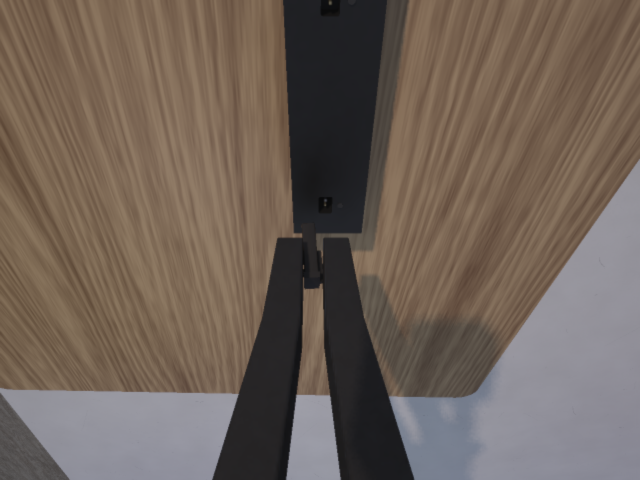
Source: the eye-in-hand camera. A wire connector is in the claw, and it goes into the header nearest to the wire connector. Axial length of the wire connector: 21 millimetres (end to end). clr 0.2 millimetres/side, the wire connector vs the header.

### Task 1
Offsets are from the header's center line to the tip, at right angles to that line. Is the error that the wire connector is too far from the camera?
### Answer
Yes

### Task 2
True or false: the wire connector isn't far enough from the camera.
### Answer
False

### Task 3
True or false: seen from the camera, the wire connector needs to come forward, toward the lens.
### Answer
True

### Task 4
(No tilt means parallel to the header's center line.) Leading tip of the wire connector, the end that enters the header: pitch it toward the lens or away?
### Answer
Away

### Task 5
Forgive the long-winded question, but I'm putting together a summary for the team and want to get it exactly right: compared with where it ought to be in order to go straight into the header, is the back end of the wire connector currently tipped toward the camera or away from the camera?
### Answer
Away

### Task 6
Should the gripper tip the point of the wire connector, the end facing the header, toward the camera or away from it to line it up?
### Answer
Away from it

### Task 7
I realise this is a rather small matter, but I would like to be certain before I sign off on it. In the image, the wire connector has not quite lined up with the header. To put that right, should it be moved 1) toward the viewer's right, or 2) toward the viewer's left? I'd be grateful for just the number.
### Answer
1

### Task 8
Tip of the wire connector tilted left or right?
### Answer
Left
